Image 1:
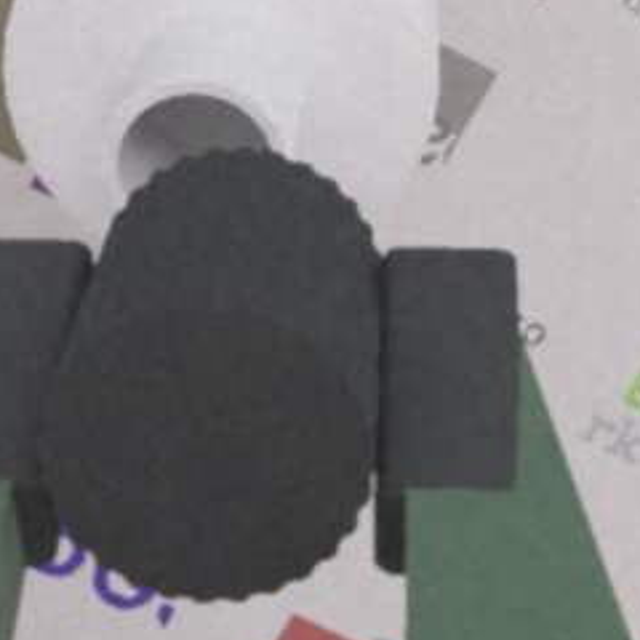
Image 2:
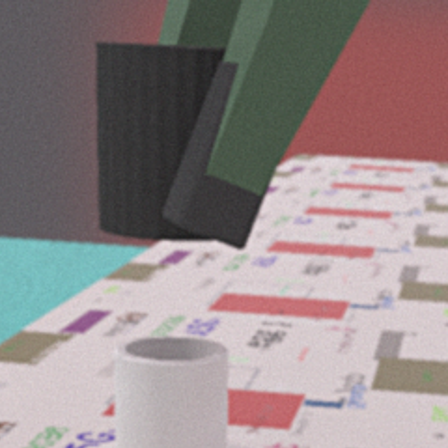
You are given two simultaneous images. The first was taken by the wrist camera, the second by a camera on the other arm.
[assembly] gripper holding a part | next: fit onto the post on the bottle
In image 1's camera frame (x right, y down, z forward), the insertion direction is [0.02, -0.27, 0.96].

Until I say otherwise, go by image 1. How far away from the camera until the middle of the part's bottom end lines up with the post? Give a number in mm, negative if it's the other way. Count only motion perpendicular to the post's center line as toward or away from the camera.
-0.8
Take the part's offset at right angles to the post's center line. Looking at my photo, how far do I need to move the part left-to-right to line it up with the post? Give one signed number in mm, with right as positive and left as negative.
-6.1 mm
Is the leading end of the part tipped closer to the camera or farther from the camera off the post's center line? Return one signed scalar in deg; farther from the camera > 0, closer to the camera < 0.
0
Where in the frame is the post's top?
(195, 167)
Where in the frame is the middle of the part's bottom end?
(241, 278)
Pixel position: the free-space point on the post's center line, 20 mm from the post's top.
(167, 267)
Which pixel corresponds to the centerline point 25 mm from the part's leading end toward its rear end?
(209, 442)
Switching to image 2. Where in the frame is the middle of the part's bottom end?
(176, 229)
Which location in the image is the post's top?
(171, 348)
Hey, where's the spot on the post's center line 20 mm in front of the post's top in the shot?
(172, 218)
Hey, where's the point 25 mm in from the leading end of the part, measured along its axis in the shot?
(176, 60)
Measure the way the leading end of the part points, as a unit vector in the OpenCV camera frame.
[-0.05, 0.95, 0.31]
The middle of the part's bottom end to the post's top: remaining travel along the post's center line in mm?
17.5 mm
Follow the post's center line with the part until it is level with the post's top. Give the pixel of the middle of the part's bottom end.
(175, 338)
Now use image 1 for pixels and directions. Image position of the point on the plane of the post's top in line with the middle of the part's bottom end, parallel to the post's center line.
(259, 189)
